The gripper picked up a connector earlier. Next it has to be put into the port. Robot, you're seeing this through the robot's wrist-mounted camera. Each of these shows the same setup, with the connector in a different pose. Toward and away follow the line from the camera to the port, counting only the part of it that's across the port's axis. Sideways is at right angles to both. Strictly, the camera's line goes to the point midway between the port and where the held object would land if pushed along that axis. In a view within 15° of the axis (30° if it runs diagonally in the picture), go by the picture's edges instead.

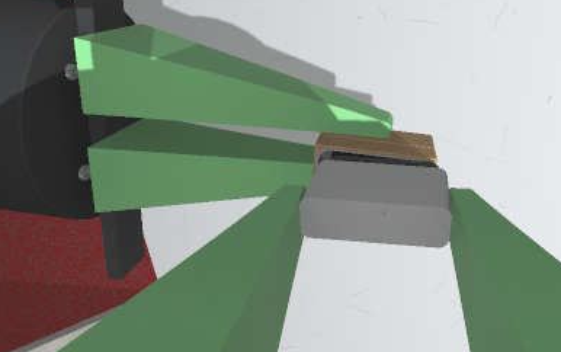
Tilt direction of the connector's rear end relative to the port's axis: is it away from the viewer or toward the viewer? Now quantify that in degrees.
away, 1 degree
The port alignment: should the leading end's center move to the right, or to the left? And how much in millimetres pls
left, 3.0 mm
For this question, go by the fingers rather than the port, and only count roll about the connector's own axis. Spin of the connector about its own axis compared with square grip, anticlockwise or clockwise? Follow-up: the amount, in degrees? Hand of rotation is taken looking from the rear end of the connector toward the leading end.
clockwise, 2 degrees
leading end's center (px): (383, 170)
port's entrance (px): (374, 168)
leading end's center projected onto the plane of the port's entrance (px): (384, 168)
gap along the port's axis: 1.0 mm

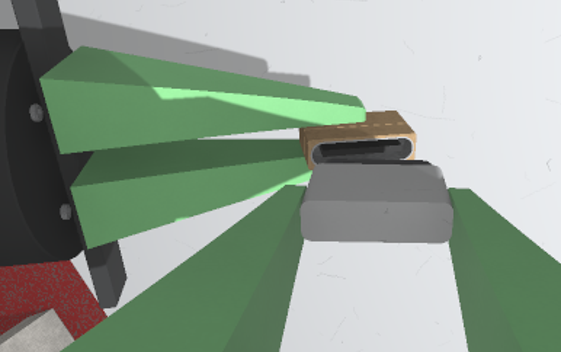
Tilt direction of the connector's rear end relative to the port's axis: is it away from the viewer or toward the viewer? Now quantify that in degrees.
toward, 12 degrees
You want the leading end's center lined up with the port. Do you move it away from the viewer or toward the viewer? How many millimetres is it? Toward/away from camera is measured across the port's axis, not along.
away, 2.0 mm
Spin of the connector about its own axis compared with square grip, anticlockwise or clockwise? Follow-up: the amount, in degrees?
0 degrees
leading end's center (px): (377, 171)
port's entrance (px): (363, 151)
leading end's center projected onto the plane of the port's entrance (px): (363, 145)
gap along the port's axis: 18.8 mm

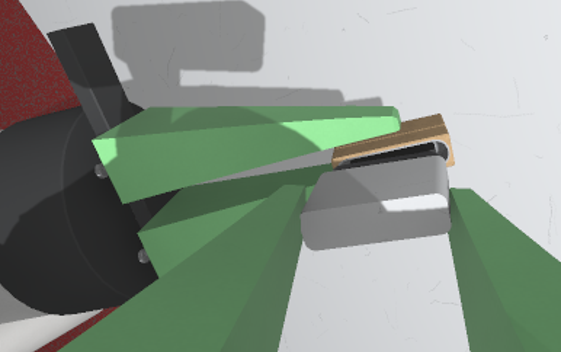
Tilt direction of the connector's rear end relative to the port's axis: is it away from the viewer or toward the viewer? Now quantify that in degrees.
away, 1 degree
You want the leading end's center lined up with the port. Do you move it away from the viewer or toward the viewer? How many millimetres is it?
toward, 0.6 mm
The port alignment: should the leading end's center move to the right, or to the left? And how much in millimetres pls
right, 2.2 mm
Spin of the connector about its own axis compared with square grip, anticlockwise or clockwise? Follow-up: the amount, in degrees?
anticlockwise, 13 degrees
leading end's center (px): (386, 169)
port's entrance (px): (393, 162)
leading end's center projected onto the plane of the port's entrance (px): (386, 165)
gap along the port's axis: 4.1 mm

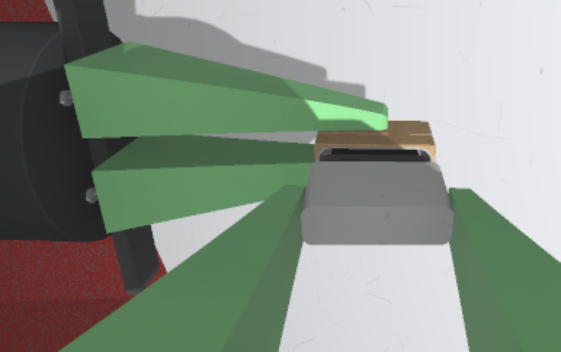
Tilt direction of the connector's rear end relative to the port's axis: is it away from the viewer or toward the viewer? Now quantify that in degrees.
away, 3 degrees
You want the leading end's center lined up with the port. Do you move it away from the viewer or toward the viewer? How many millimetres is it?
away, 0.1 mm
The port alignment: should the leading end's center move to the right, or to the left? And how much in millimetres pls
0.0 mm
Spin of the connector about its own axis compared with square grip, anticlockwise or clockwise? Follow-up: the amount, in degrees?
0 degrees
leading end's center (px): (375, 165)
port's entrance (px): (375, 161)
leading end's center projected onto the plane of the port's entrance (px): (375, 160)
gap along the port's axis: 3.8 mm

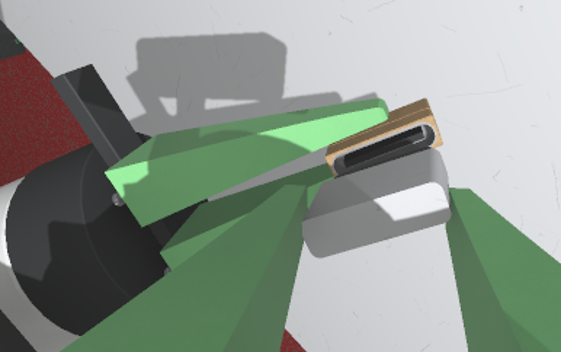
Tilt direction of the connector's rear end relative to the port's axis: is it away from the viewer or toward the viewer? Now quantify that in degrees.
toward, 1 degree
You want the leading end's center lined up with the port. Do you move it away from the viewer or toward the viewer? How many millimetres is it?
toward, 2.6 mm
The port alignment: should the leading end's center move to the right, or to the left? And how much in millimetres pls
left, 0.4 mm
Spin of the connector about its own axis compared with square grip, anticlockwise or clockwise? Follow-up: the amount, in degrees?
anticlockwise, 21 degrees
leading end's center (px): (385, 172)
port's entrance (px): (383, 151)
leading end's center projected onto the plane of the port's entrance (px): (384, 158)
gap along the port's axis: 11.6 mm

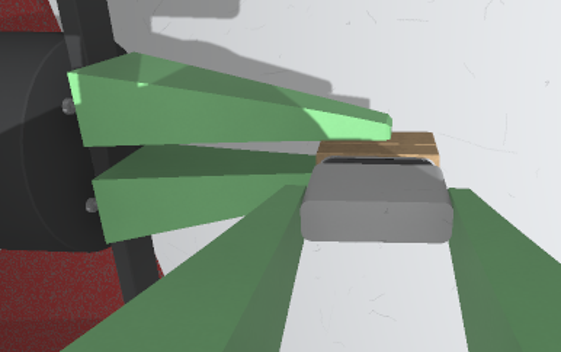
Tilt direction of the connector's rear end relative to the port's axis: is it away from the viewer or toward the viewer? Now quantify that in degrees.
0 degrees
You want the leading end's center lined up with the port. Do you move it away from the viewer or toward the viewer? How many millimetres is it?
0.0 mm
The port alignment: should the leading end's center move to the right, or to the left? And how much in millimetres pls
0.0 mm
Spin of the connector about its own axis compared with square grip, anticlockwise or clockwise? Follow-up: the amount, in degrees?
0 degrees
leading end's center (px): (377, 171)
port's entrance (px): (377, 170)
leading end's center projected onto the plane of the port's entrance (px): (377, 170)
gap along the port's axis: 0.2 mm

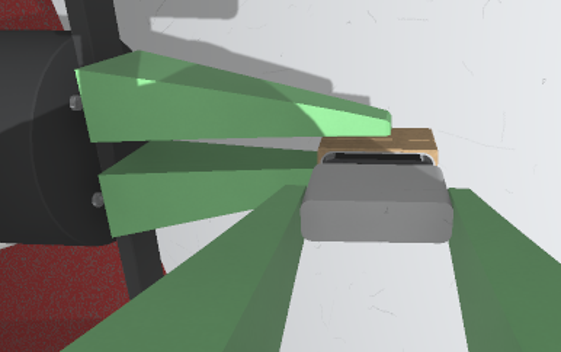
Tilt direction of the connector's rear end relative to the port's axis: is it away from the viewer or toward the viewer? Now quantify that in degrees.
0 degrees
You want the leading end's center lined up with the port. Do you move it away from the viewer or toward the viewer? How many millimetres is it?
toward, 0.1 mm
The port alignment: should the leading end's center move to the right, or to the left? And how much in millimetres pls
0.0 mm
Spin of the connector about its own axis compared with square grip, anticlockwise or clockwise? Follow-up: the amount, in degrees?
0 degrees
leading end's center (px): (377, 171)
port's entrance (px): (377, 165)
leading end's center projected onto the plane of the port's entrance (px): (377, 166)
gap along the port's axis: 4.2 mm

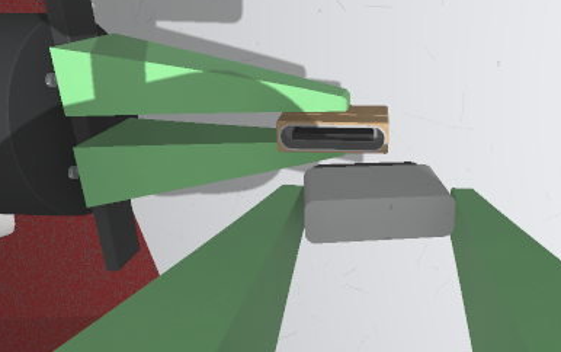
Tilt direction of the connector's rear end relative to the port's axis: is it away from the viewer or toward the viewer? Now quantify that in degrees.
toward, 4 degrees
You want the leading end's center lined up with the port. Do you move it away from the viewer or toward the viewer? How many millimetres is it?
toward, 3.4 mm
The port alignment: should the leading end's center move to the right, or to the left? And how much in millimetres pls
left, 12.4 mm
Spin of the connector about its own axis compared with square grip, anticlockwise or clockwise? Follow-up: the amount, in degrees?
0 degrees
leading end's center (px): (365, 174)
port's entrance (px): (332, 137)
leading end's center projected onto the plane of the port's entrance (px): (367, 153)
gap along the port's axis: 18.8 mm
